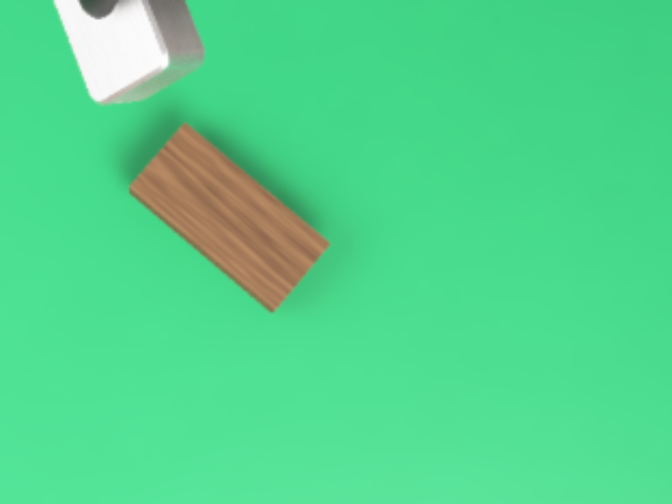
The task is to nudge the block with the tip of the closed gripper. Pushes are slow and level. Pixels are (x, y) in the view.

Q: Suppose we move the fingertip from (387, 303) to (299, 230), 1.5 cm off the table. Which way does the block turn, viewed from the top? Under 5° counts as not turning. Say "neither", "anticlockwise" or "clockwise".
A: anticlockwise

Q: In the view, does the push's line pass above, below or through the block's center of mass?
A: Above it

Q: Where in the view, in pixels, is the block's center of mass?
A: (228, 218)
